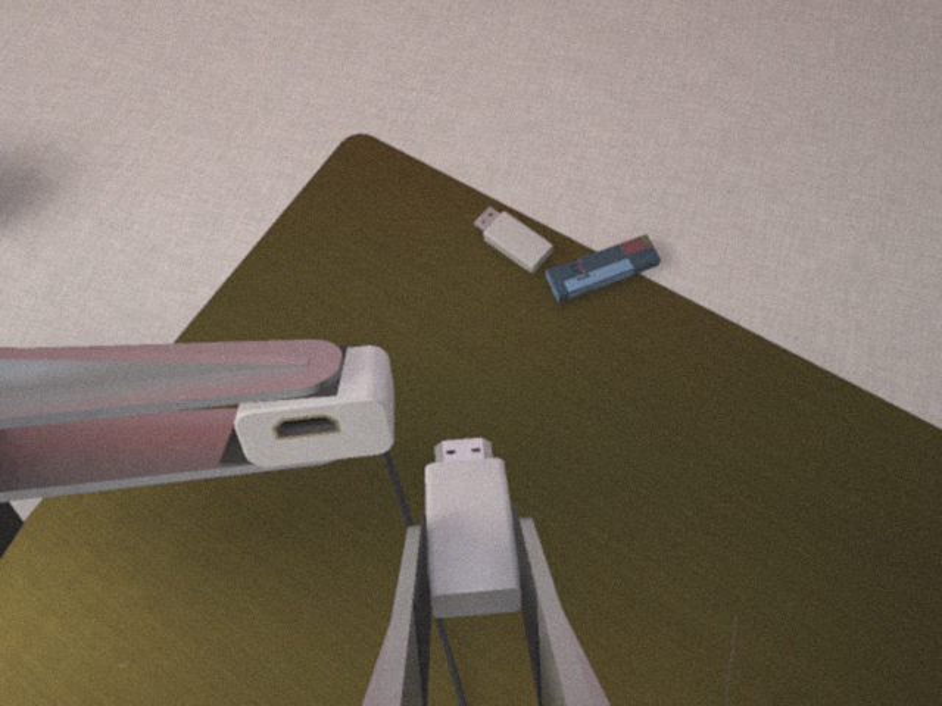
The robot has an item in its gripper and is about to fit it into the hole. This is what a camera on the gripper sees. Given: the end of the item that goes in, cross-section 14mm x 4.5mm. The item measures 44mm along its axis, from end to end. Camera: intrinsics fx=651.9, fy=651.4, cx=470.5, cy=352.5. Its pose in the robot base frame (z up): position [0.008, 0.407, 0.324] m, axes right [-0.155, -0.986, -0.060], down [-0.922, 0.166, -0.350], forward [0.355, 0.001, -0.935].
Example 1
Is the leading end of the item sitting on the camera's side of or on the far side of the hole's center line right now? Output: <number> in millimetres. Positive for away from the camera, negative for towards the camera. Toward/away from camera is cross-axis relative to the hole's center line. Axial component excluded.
3.5
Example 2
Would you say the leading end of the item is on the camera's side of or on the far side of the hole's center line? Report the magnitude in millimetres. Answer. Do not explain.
Far side, 3.5 mm
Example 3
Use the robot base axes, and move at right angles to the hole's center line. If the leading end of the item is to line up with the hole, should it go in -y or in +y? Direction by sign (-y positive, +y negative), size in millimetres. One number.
-37.1
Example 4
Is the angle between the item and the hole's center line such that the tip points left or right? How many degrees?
Right, 1 degree
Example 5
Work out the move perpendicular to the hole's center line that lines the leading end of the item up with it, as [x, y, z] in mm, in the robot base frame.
[6.6, 37.1, 10.0]
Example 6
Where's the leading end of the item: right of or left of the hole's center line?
Right
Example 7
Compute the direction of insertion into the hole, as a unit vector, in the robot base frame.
[0.83, 0.00, -0.55]
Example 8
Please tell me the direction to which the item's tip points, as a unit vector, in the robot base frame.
[0.85, -0.03, -0.52]
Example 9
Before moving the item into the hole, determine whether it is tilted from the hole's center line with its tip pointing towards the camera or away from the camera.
Towards
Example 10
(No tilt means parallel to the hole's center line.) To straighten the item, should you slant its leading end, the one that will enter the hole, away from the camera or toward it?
away
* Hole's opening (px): (305, 426)
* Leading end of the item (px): (462, 445)
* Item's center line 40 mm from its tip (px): (475, 586)
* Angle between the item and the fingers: 25 degrees
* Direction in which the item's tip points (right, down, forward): [-0.07, -0.61, 0.79]
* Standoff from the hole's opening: 3.1 mm
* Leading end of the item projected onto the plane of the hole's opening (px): (461, 436)
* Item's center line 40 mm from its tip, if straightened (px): (479, 581)
